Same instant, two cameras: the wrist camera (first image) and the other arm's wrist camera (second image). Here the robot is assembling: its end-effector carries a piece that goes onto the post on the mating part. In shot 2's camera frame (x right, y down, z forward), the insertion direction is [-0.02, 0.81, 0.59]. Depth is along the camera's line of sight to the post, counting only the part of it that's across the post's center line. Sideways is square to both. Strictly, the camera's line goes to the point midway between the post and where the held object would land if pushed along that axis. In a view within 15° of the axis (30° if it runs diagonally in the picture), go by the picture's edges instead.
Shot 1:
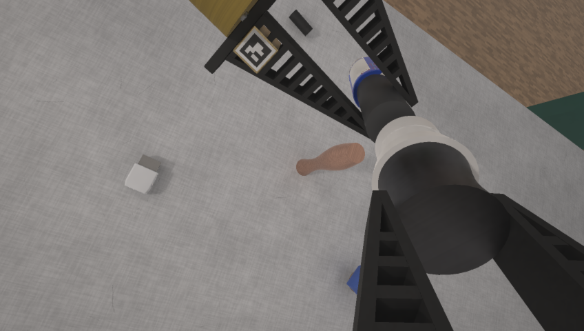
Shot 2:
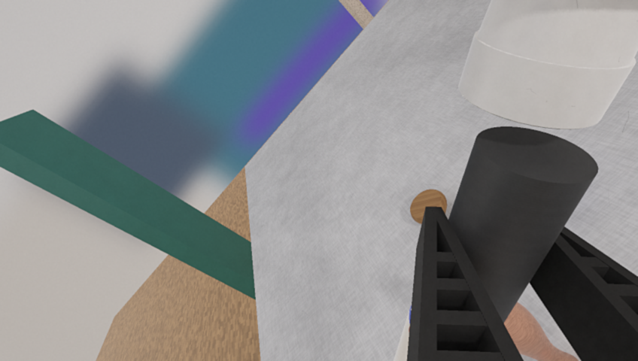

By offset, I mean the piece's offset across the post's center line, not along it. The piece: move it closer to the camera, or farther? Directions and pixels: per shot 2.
Closer
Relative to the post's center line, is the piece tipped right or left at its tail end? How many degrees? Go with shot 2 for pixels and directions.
Right, 2 degrees
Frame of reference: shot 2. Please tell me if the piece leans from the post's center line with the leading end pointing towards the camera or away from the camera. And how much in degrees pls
Away, 1 degree
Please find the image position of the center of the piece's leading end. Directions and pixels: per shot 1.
[406, 145]
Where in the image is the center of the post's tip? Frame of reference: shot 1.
[390, 124]
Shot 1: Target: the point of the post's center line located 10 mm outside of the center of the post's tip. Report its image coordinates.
[394, 132]
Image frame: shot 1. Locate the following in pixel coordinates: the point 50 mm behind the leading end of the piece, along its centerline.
[433, 204]
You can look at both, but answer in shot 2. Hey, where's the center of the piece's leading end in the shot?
[524, 98]
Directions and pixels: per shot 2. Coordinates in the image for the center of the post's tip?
[533, 151]
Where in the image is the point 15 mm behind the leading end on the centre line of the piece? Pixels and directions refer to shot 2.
[555, 30]
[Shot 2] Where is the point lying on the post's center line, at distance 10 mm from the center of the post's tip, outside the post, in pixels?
[552, 109]
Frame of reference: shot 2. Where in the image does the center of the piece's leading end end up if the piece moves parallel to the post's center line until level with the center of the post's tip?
[512, 129]
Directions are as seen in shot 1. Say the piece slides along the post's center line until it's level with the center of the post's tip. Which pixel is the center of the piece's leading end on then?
[403, 139]
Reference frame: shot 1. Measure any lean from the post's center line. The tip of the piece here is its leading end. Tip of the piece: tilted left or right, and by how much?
Right by 2°
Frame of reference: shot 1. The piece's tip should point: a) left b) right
a
